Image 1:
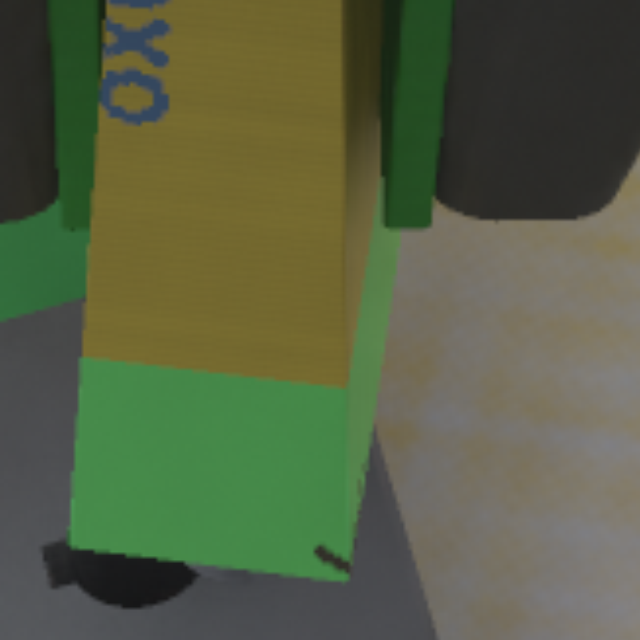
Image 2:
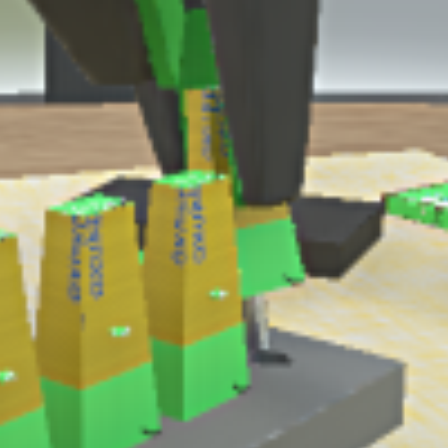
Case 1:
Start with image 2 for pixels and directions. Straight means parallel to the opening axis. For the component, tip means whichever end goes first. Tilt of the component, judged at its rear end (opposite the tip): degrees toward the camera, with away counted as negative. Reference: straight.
-5°

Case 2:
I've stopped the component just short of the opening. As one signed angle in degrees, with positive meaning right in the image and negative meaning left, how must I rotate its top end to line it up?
8°

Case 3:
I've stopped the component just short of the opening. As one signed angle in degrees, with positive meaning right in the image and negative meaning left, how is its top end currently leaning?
-8°

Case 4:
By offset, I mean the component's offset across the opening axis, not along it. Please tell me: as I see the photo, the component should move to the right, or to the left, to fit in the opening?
To the right

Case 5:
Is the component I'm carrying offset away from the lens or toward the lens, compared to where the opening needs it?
It's offset away from the lens.

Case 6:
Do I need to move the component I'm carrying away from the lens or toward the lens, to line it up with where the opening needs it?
I need to move it toward the lens.
